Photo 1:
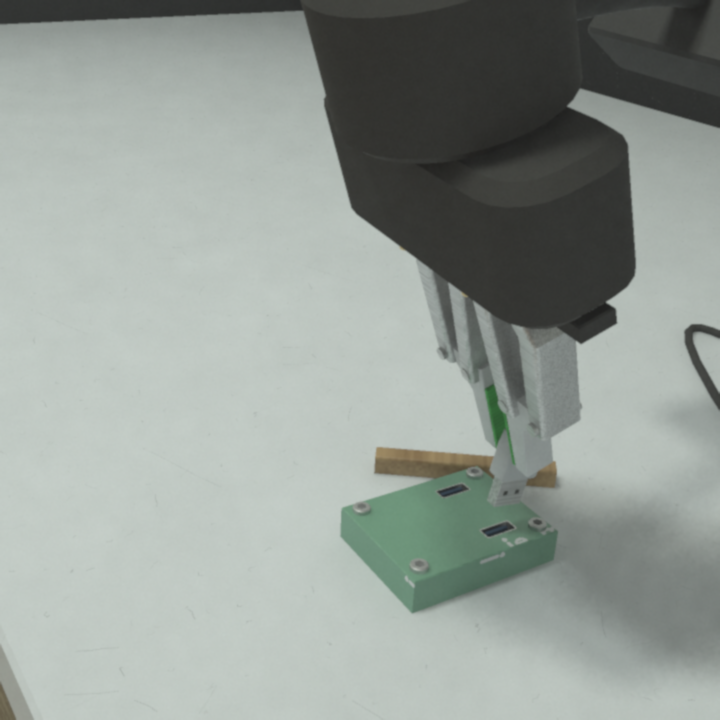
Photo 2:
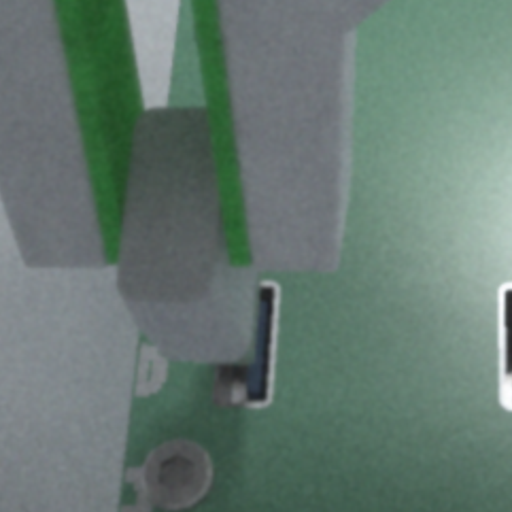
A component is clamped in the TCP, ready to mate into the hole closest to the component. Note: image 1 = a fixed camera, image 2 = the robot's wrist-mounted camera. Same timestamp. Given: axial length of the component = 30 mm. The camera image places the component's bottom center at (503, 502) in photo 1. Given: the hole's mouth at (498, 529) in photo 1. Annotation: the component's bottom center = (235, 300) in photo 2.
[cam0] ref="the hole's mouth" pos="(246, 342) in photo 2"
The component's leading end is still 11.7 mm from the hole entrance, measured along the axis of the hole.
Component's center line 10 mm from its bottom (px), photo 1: (510, 478)
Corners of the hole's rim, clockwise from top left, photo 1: (480, 530), (507, 521), (515, 528), (488, 537)
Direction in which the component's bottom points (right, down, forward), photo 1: [-0.21, 0.89, 0.41]
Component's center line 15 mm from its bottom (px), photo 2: (206, 255)
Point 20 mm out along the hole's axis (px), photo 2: (228, 254)
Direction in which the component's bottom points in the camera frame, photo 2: [0.04, 0.43, 0.90]
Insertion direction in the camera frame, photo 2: [-0.02, 0.58, 0.82]
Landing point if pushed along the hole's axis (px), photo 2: (245, 350)
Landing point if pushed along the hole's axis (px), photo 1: (499, 528)
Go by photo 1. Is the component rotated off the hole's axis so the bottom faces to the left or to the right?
Left
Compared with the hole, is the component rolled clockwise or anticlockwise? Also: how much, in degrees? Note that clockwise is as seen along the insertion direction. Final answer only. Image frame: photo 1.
2° clockwise
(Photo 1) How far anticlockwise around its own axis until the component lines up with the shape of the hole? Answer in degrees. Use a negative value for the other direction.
2
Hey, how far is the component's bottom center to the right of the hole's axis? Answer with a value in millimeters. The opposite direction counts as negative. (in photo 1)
0.6
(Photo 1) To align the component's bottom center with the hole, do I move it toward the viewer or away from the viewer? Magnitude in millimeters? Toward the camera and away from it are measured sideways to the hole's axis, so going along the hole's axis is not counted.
0.5 mm toward
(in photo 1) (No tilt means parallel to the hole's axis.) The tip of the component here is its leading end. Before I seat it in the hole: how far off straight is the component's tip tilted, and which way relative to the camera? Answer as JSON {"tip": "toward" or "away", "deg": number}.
{"tip": "toward", "deg": 4}
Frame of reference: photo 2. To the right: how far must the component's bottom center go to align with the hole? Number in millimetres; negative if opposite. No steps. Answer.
0.2
